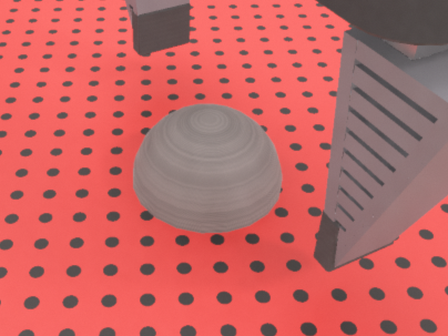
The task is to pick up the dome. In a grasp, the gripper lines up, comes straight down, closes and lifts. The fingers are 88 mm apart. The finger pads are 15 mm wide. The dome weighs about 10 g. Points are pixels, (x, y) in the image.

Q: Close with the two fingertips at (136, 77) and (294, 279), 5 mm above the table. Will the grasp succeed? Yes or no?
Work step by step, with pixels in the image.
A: Way in: clear.
The fingers overlap it by 15 mm from their tips.
Width at the pads: 38 mm
Once gripped, the pads press on it about 15° from head-on.
Weight: about 10 g
Center of mass: (207, 156), 0 mm horizontally from the middle of where it's gripped
The pads can hold that.
Answer: Yes
